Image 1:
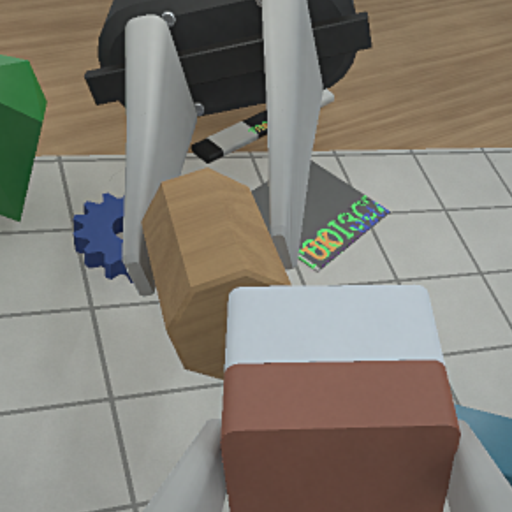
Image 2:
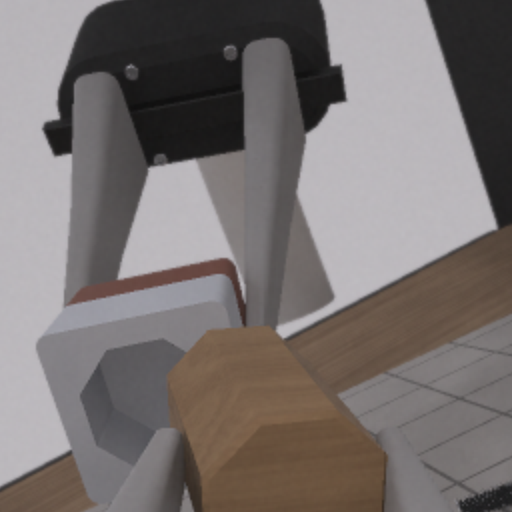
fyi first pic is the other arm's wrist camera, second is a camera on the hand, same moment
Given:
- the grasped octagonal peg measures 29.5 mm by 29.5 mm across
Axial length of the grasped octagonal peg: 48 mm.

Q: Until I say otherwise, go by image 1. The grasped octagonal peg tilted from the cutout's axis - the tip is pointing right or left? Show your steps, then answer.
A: Tip at x=238, y=331
30 mm back along its center line: x=214, y=259
If it were straight, that would be at x=241, y=254
The difference has a component of 27.4 px left
At about 3.98 px/mm, that's 27.4 / 3.98 = 6.9 mm
Its rear end leans asin(6.9 / 30) = 13° that way, so its tip points right
Answer: right
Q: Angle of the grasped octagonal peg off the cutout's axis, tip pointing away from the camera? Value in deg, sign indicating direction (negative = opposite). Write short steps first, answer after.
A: Tip at x=238, y=331
30 mm back along its center line: x=214, y=259
If it were straight, that would be at x=241, y=254
The difference has a component of 3.0 px away from the camera
At about 3.35 px/mm, that's 3.0 / 3.35 = 0.9 mm
Its rear end leans asin(0.9 / 30) = 2° that way, so its tip points towards the camera
Answer: -2
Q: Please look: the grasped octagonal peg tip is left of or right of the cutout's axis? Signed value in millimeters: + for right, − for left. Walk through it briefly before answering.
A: Tip at x=238, y=331, cutout at x=327, y=360
Gap along the axis ≈ 7.9 mm
Pushed straight in, it lands at x=237, y=355
Its miss has a component of 90.3 px left
Scale that way ≈ 4.52 px/mm
Offset = 90.3 / 4.52 = 20.0 mm
Answer: -20.0
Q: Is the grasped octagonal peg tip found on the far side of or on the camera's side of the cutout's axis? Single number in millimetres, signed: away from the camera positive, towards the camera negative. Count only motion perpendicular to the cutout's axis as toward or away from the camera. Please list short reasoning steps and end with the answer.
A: Image 1: tip at x=238, y=331, cutout at x=327, y=360
Image 2: tip at x=239, y=395, cutout at x=154, y=408
Let g be the gap along the axis, d the offset away from image 1's camera, and s the offset to the right in image 1
s ≈ -20.0 mm
In image 1 it looks 8.0 mm out along the axis: 0.68 g - 0.73 d - 0.06 s = 8.0
In image 2 it looks -8.1 mm out along the axis: 0.41 g + 0.76 d + 0.5 s = -8.1
Solving: g = 8.0 mm, d = -1.8 mm
Answer: -1.8
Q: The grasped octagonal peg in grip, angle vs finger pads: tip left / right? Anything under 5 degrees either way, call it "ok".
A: right
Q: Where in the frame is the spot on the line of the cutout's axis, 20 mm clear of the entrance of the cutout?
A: x=323, y=304
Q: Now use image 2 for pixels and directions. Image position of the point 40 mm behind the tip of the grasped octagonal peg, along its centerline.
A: x=286, y=481
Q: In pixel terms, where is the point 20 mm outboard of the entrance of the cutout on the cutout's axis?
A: x=140, y=448
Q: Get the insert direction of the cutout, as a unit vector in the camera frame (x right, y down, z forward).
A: [-0.01, -0.42, 0.91]
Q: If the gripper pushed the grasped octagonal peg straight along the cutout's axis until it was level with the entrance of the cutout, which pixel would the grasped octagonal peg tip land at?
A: x=241, y=381
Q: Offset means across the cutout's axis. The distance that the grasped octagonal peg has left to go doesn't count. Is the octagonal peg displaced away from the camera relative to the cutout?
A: No
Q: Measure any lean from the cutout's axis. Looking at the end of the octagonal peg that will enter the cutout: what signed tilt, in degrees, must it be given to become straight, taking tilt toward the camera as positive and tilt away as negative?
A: 5°
